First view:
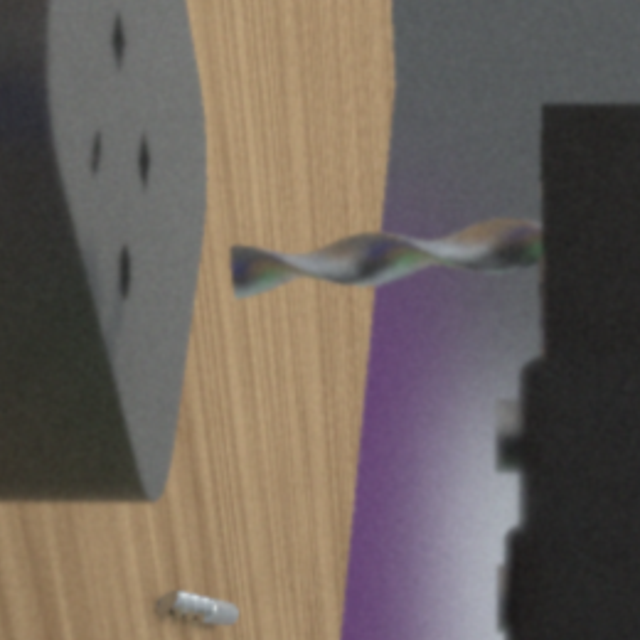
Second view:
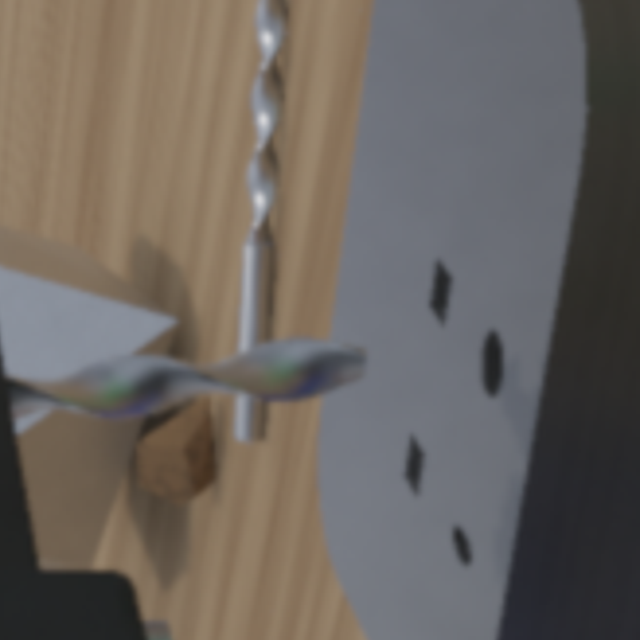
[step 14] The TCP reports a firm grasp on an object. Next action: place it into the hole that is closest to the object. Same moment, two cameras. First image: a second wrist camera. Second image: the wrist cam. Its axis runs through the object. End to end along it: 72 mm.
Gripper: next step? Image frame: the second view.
Swing the object's back end 6° up in the image and 4° towards the camera, pivoting on its leading end. Then push it straight in.
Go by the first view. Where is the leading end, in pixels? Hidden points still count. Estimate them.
(233, 272)
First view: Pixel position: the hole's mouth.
(124, 272)
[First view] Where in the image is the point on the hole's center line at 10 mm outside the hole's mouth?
(232, 272)
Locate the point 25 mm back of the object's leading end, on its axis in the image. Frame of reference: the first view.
(499, 246)
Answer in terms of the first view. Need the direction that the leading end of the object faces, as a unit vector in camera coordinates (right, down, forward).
[-0.99, 0.10, 0.08]
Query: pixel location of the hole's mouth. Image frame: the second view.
(492, 364)
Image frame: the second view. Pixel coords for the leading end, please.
(360, 363)
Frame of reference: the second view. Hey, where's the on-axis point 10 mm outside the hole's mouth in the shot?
(362, 364)
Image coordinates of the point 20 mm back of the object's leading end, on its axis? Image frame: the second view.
(100, 389)
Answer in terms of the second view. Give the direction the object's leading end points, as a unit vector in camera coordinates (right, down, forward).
[0.99, -0.10, -0.08]
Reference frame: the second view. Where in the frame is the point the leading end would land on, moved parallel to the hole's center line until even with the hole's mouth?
(492, 363)
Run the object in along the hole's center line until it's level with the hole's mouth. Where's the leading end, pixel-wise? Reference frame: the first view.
(125, 272)
